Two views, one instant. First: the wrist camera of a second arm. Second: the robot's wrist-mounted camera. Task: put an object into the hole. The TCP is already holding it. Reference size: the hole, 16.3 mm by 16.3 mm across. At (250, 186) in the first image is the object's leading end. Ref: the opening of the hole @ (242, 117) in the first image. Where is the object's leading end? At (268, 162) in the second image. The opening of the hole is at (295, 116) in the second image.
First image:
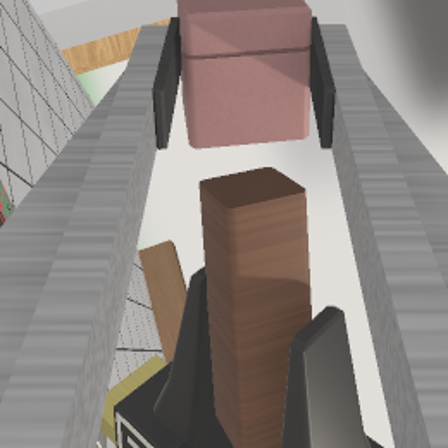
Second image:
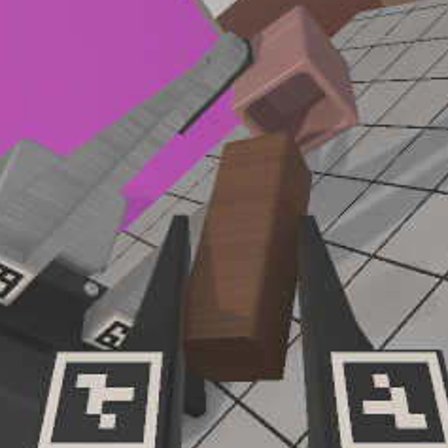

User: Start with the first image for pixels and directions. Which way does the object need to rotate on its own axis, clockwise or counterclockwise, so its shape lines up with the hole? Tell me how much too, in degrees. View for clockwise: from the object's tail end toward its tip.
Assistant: 15 degrees counterclockwise
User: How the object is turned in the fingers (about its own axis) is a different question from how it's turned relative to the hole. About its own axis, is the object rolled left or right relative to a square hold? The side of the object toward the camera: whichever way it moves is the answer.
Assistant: left
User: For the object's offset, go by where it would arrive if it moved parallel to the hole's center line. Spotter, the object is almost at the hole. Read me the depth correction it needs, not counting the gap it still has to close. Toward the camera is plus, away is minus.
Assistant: -7 mm
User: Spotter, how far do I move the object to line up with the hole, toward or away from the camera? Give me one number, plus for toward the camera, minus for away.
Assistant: -7 mm
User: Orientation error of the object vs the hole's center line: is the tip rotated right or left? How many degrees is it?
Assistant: 2 degrees left
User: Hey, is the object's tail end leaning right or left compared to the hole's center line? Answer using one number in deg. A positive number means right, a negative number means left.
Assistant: 2
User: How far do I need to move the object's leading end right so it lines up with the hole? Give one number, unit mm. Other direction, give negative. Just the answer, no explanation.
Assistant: -1
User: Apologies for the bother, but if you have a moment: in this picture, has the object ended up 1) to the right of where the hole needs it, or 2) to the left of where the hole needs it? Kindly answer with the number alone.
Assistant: 1
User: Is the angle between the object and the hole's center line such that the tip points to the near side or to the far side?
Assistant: far side
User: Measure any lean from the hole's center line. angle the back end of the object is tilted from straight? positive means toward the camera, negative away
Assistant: +12°
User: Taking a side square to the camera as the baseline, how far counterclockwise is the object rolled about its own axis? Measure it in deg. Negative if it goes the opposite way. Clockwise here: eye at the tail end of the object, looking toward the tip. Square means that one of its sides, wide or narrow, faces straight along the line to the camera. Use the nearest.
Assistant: -23
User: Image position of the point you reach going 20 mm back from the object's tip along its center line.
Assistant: (257, 289)
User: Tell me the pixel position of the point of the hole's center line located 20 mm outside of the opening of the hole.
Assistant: (243, 208)
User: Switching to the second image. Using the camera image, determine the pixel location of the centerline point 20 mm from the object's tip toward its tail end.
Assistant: (253, 236)
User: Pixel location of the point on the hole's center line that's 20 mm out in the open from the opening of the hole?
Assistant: (301, 177)
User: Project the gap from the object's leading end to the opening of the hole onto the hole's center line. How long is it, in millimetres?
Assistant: 10 mm
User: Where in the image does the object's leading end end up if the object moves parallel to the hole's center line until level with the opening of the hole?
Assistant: (267, 133)
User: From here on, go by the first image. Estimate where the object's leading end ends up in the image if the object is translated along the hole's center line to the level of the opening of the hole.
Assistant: (250, 136)
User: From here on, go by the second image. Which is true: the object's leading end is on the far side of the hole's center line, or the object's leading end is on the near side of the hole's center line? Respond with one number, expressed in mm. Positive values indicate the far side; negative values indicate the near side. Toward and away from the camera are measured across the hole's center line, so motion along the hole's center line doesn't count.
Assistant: 4
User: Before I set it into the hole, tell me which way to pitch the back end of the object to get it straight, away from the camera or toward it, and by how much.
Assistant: Toward the camera by 6°
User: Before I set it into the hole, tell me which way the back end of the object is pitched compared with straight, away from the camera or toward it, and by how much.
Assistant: Away from the camera by 6°
